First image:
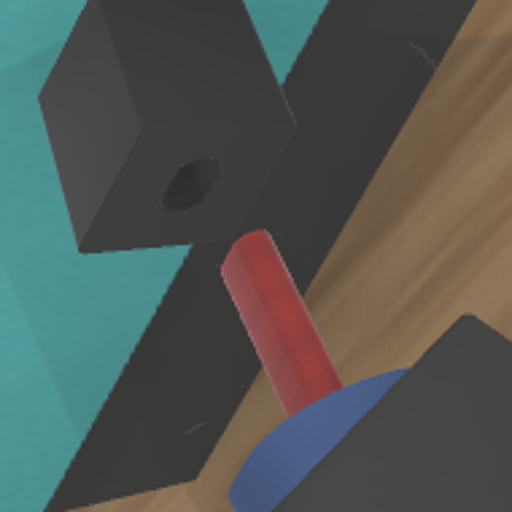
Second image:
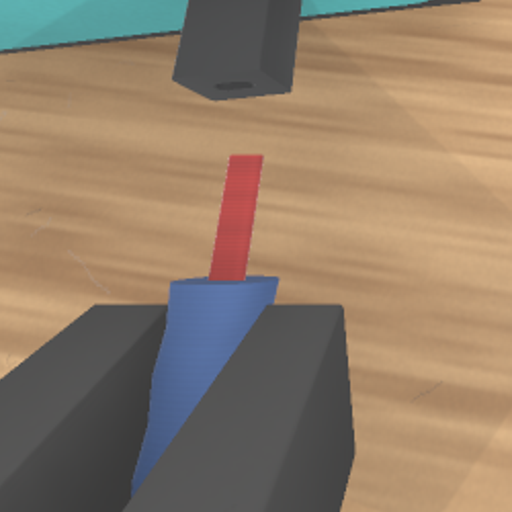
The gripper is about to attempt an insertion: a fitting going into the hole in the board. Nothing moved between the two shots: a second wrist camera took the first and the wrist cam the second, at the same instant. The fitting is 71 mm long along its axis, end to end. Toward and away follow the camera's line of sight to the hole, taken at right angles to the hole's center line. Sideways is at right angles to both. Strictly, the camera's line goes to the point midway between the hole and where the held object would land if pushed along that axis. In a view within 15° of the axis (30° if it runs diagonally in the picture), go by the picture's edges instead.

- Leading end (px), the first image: x=244, y=251
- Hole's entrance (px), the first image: x=191, y=185
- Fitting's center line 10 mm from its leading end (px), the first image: x=312, y=393
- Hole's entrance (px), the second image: x=234, y=86
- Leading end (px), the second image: x=246, y=155
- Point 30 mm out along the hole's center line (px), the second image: x=186, y=383
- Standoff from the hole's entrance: 8.5 mm
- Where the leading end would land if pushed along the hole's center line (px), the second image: x=257, y=83
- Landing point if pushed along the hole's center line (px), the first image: x=207, y=150
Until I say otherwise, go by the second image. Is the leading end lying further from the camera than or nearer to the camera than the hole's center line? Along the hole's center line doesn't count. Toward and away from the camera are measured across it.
Nearer
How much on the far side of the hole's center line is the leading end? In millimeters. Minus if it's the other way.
-1.6
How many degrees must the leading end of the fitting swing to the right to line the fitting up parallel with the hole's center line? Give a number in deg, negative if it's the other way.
-1
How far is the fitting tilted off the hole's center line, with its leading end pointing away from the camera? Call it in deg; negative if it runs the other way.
-9
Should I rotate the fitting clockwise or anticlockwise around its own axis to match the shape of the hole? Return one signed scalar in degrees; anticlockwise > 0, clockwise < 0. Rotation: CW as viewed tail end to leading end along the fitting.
-5
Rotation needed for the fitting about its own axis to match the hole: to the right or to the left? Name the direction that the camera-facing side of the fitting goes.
Right
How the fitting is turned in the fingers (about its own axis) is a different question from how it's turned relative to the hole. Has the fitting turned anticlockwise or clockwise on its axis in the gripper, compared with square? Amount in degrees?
9° anticlockwise
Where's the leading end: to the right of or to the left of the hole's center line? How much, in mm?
2.3 mm right
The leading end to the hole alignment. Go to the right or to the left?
Left
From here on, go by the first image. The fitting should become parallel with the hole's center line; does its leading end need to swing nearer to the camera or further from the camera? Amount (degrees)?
8° further
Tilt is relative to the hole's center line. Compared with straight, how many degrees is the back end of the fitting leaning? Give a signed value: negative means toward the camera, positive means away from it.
+8°
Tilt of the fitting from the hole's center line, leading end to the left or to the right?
Left
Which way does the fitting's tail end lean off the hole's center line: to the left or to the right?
Right
